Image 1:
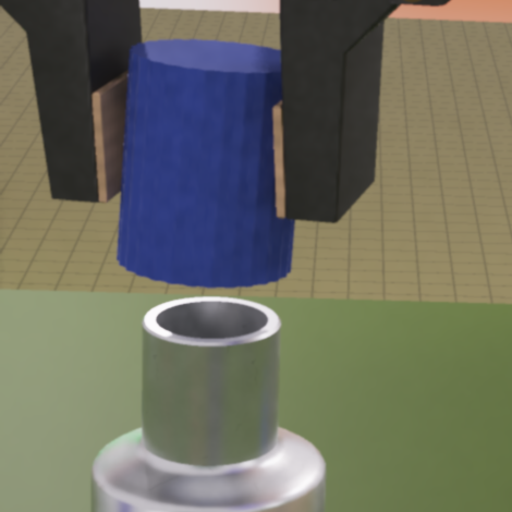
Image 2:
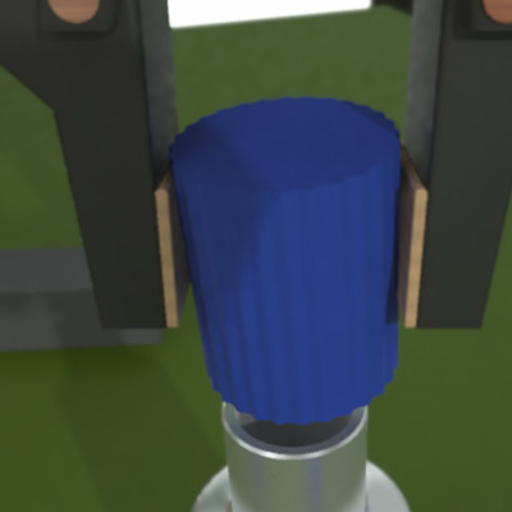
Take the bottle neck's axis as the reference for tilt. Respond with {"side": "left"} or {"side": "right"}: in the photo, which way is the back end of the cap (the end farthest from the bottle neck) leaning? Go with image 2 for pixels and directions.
{"side": "left"}

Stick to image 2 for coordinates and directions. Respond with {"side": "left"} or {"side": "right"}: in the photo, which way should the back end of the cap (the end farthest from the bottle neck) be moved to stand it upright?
{"side": "right"}

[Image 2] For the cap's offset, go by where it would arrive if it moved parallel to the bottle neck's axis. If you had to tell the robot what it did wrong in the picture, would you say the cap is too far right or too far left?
I'd say it's too far right.

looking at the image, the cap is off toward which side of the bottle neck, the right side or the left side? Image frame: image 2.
the right side

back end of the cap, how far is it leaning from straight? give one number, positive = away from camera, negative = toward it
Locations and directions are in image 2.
-3°
